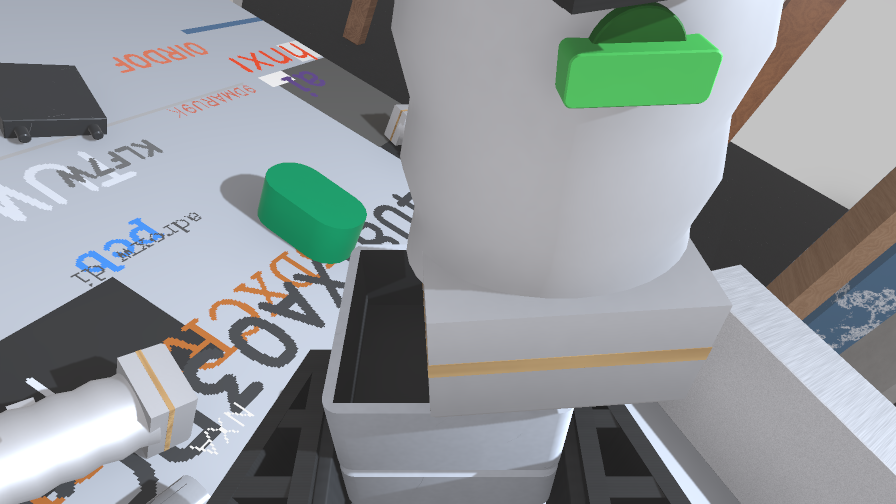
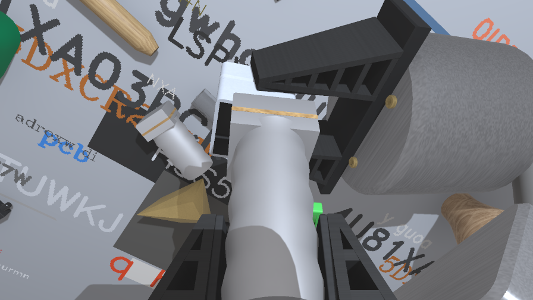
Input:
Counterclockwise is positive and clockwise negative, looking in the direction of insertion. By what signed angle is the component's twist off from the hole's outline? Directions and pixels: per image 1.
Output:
+5°

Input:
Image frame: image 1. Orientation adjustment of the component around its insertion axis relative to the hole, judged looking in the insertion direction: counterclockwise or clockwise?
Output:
clockwise

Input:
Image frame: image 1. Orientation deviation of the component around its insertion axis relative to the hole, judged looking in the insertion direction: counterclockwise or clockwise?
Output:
counterclockwise

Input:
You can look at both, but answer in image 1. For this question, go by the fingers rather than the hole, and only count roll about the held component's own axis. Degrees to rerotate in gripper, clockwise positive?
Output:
-9°

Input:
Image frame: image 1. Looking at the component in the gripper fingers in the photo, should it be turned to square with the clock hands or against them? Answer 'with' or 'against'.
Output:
against

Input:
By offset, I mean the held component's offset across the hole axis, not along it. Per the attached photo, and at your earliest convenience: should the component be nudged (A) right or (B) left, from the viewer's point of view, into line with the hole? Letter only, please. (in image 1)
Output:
B

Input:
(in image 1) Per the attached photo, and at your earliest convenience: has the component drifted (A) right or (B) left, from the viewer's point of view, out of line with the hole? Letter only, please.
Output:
A

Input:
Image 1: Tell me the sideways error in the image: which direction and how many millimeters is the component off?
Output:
Right, 10 mm

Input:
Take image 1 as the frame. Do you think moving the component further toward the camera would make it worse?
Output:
Yes
